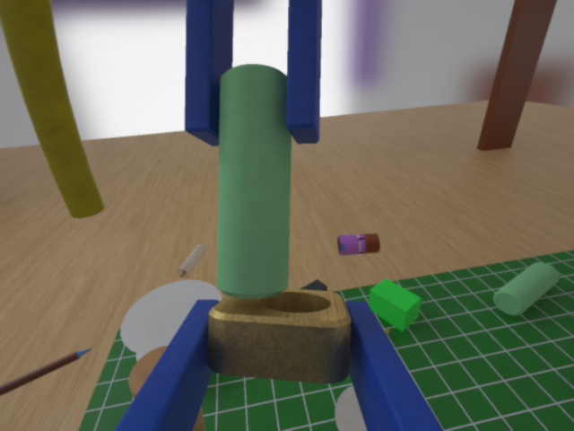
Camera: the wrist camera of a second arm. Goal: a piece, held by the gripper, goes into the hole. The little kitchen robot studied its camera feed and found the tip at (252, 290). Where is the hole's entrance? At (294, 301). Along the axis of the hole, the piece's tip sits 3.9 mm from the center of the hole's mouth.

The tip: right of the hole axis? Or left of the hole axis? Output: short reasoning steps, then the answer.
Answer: Tip at (252, 290), hole at (294, 301)
Gap along the axis ≈ 3.9 mm
Pushed straight in, it lands at (252, 300)
Its miss has a component of 42.2 px left
Scale that way ≈ 2.7 px/mm
Offset = 42.2 / 2.7 = 15.6 mm
Final answer: left
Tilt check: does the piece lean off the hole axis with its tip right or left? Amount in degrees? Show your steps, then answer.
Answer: Tip at (252, 290)
50 mm back along its center line: (255, 153)
If it were straight, that would be at (257, 153)
The difference has a component of 1.7 px left
At about 2.74 px/mm, that's 1.7 / 2.74 = 0.6 mm
Its rear end leans asin(0.6 / 50) = 1° that way, so its tip points right
Final answer: right, 1°
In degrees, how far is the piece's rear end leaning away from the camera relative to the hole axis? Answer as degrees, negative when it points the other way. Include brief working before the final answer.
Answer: Tip at (252, 290)
50 mm back along its center line: (255, 153)
If it were straight, that would be at (257, 153)
The difference has a component of 0.1 px away from the camera
At about 0.6 px/mm, that's 0.1 / 0.6 = 0.2 mm
Its rear end leans asin(0.2 / 50) = 0° that way
Final answer: 0
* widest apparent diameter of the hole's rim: 71 px
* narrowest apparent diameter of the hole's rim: 21 px
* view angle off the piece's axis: 76°
